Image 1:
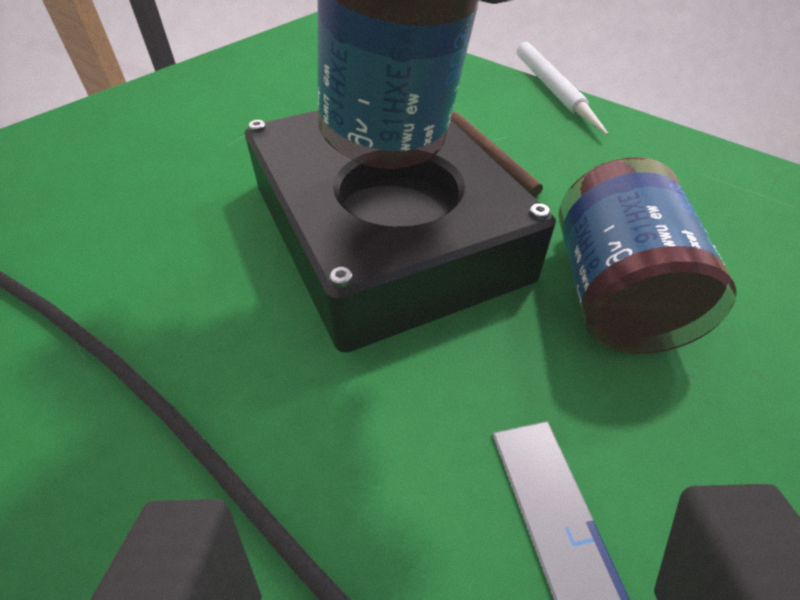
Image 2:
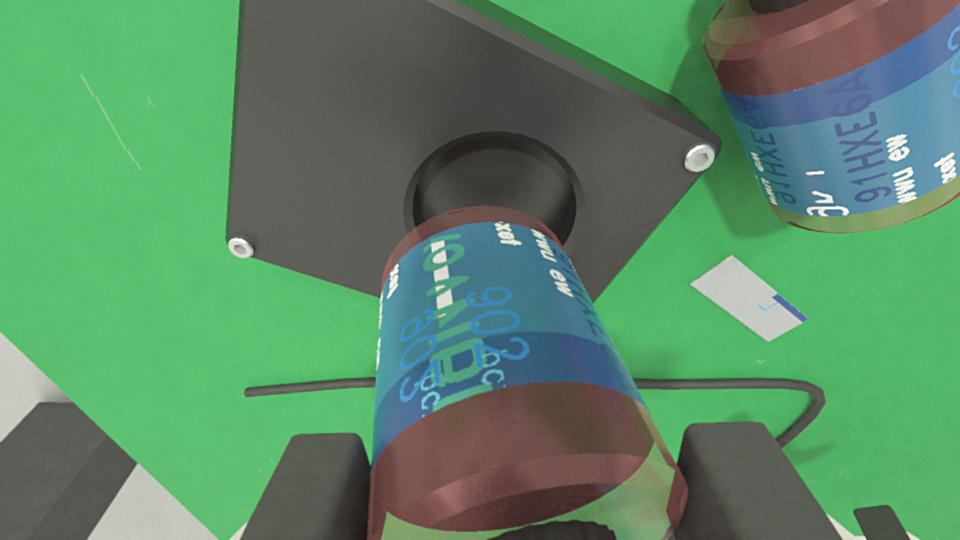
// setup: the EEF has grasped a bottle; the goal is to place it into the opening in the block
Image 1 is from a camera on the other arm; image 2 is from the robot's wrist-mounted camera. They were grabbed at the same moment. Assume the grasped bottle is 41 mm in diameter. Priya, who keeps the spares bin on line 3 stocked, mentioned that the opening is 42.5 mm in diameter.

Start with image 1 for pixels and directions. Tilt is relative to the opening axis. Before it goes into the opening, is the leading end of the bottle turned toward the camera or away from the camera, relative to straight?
away
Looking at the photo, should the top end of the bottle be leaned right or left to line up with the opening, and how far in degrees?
Left, 7°
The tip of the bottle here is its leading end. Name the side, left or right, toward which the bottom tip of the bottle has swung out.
left
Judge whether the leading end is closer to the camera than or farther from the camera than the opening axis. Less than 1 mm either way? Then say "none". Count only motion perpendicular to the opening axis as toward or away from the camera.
none
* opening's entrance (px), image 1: (399, 183)
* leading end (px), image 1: (382, 130)
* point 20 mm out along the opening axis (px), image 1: (398, 131)
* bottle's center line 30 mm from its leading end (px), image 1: (393, 36)
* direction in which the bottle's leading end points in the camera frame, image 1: [-0.13, 0.57, 0.81]
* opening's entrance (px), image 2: (493, 220)
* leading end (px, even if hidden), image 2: (475, 281)
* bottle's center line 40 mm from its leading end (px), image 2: (512, 451)
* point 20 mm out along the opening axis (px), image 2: (494, 269)
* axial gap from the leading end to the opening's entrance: 20.3 mm
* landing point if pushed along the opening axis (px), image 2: (478, 231)
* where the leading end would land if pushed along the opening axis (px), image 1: (383, 183)
